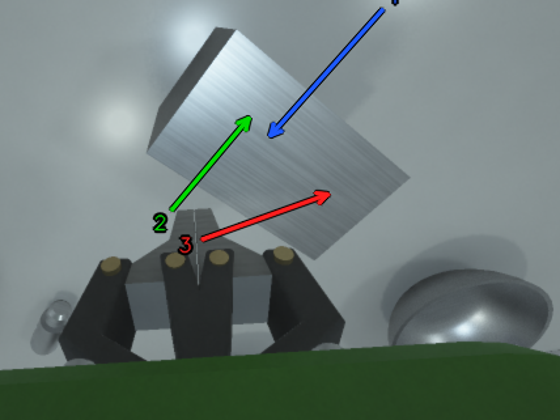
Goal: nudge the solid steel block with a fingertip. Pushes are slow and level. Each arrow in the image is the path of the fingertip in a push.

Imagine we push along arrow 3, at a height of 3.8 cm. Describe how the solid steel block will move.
It slides, and turns counterclockwise by about 35° (seen from above).

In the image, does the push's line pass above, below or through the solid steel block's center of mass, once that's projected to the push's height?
Below it

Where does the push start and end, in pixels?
From [202, 239] to [327, 194]
